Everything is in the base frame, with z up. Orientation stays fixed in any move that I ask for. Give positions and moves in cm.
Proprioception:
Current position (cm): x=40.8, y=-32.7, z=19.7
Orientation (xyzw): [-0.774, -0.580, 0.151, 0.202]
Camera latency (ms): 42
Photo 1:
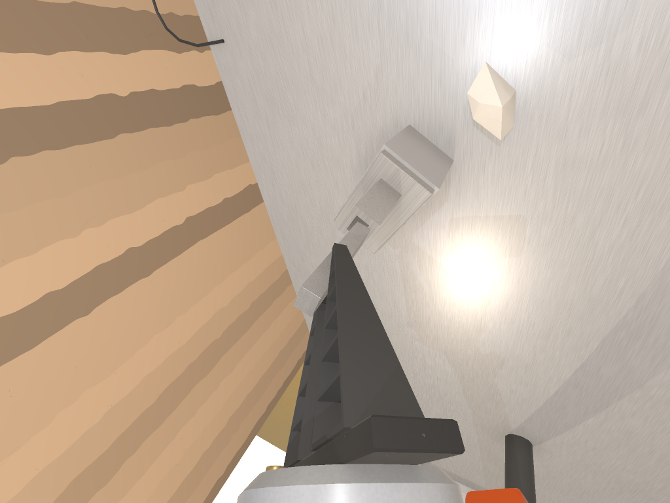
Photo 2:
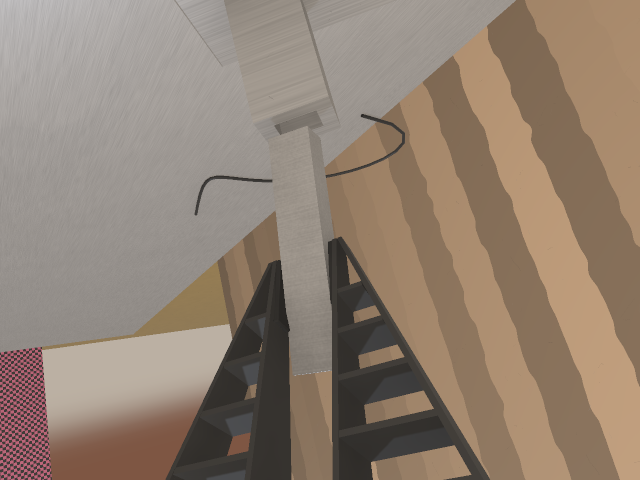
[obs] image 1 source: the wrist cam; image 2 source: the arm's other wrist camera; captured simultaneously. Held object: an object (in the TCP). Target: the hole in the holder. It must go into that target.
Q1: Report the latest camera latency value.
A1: 42 ms
